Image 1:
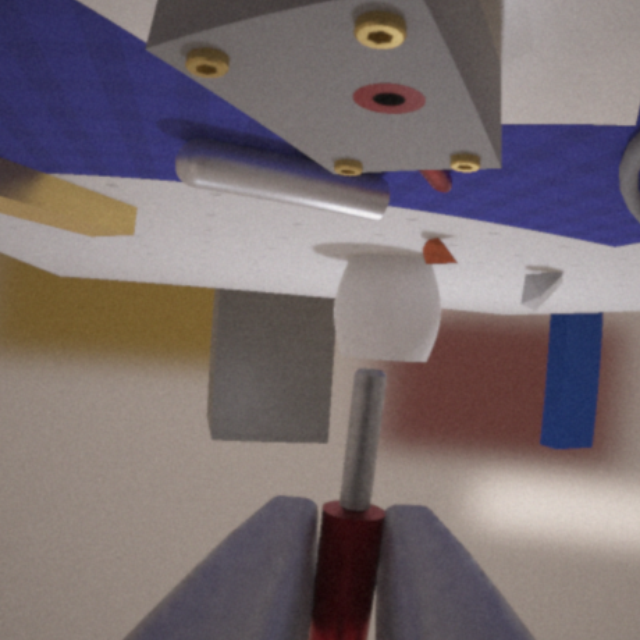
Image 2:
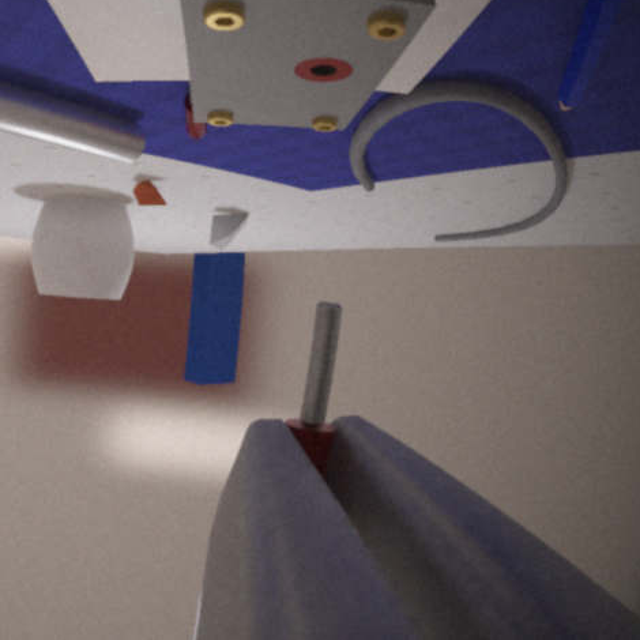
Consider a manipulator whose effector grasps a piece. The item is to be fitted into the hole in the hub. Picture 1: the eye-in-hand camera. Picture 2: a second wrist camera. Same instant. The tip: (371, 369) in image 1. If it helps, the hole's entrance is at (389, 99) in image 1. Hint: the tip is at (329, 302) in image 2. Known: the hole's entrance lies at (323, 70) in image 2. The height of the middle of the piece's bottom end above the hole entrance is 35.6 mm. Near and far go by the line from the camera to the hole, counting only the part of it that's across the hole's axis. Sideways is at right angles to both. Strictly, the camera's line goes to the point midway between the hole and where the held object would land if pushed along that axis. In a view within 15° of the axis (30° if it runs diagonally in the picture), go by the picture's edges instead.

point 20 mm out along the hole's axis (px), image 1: (379, 244)
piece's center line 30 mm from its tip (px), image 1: (343, 592)
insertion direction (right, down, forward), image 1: [0.07, -1.00, 0.01]
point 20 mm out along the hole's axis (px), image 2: (329, 196)
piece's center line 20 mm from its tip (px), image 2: (308, 437)
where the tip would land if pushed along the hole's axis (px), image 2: (326, 68)
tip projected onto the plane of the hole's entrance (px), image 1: (389, 96)
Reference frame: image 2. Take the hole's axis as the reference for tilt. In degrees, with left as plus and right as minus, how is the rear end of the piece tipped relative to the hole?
+2°
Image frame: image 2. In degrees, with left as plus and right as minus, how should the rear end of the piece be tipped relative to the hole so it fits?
-2°
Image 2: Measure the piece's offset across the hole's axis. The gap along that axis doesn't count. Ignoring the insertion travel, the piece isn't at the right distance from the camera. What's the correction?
Move it farther from the camera.
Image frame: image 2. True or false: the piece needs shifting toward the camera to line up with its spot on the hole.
False
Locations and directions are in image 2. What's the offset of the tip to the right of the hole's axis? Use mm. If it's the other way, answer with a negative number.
0.5
